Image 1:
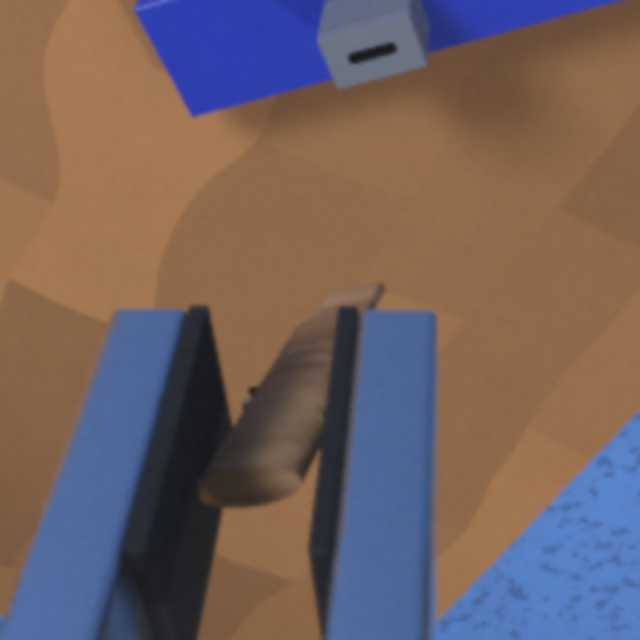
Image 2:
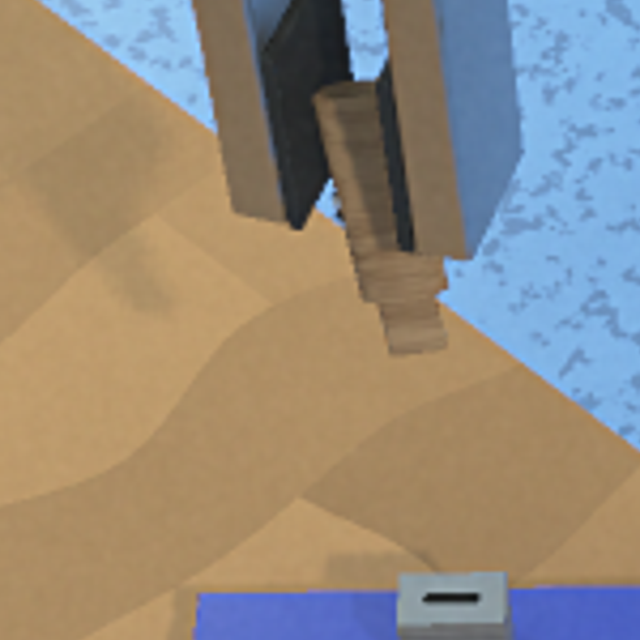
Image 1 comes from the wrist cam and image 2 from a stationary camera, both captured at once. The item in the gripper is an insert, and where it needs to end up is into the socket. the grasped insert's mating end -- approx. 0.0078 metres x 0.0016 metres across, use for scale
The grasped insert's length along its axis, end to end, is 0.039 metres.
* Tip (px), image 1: [357, 291]
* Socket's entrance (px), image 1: [372, 53]
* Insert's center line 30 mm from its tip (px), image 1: [278, 432]
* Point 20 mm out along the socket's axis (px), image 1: [363, 122]
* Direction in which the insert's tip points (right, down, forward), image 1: [0.21, -0.48, 0.85]
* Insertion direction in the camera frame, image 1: [0.02, -0.67, 0.74]
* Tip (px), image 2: [419, 350]
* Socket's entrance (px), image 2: [451, 598]
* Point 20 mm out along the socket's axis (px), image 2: [438, 508]
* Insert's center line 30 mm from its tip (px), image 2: [371, 151]
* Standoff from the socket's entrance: 55.1 mm
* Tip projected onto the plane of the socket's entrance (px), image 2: [456, 611]
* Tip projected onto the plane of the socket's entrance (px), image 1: [382, 64]
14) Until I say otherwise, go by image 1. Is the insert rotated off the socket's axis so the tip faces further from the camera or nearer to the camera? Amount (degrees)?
Further, 10.9°
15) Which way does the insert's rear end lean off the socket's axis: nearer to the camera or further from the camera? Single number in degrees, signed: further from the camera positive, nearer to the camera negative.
-10.9
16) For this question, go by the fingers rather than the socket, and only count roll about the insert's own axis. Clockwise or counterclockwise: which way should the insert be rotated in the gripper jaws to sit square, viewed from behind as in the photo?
Clockwise
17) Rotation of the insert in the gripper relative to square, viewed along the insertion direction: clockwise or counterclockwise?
Counterclockwise
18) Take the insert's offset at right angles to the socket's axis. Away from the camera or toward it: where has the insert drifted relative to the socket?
Away from it
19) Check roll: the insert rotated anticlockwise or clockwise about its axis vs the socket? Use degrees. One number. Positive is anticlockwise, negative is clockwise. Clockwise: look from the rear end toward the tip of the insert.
2.8
